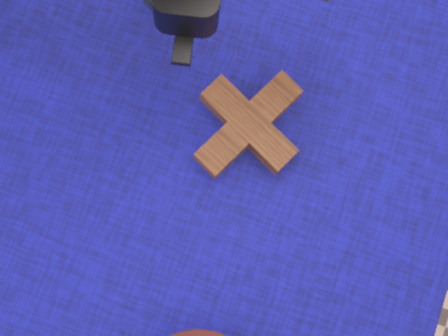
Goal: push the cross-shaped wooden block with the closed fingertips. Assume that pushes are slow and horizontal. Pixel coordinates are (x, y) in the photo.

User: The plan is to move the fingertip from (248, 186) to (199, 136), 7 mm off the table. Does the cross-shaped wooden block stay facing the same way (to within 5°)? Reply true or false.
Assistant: false
